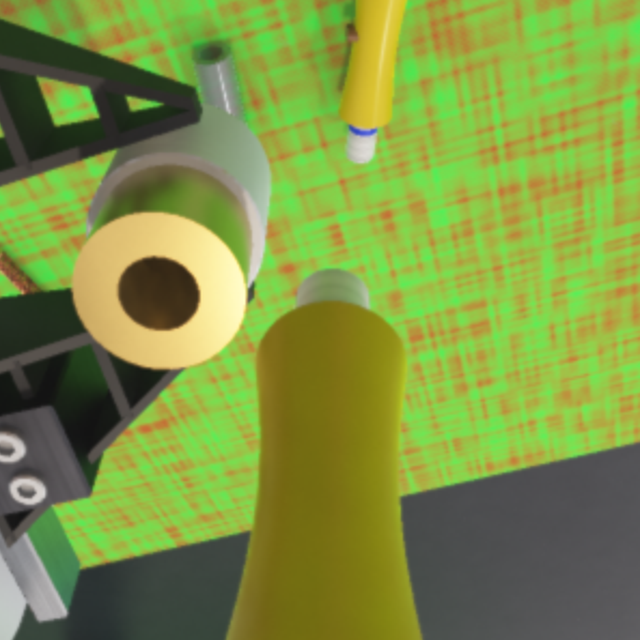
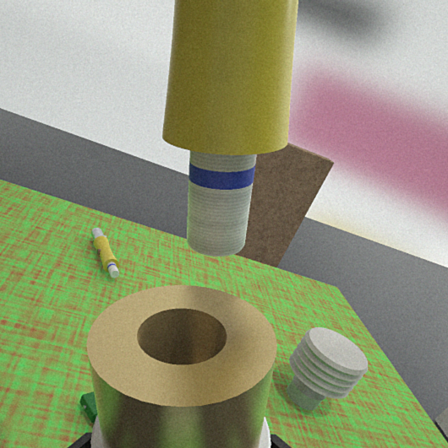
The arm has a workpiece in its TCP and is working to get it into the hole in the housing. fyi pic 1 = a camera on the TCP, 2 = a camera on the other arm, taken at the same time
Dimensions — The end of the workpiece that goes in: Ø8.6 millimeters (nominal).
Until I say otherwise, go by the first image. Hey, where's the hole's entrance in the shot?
(158, 294)
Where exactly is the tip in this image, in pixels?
(332, 300)
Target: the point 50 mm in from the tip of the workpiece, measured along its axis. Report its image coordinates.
(324, 614)
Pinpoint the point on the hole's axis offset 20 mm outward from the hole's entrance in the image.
(132, 382)
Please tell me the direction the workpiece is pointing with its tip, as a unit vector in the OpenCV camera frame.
[0.05, -0.57, 0.82]
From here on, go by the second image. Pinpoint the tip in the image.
(215, 243)
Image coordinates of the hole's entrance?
(181, 334)
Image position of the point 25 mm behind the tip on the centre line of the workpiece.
(232, 42)
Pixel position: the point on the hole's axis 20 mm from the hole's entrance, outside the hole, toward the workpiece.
(183, 141)
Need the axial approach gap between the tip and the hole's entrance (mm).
2 mm
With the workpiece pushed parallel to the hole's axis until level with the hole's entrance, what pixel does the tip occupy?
(214, 252)
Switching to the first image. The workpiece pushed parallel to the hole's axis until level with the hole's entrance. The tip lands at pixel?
(332, 294)
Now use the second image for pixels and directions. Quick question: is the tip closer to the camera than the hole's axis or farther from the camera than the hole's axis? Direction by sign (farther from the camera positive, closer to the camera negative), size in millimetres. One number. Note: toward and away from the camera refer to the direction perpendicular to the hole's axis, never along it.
20
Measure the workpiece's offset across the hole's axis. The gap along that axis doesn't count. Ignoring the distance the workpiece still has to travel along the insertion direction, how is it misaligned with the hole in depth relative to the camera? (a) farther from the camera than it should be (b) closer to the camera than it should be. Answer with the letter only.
a
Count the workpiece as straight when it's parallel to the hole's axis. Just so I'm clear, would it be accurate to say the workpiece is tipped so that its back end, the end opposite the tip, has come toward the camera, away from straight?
Yes
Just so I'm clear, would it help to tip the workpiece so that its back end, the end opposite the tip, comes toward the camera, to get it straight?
No
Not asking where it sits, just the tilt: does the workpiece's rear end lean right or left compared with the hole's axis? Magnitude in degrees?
right, 1°
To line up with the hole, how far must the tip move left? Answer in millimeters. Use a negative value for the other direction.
4
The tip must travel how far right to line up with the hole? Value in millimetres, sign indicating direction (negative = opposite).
-4
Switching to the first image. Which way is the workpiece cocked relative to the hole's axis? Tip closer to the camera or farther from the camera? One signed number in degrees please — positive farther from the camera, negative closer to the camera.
-2
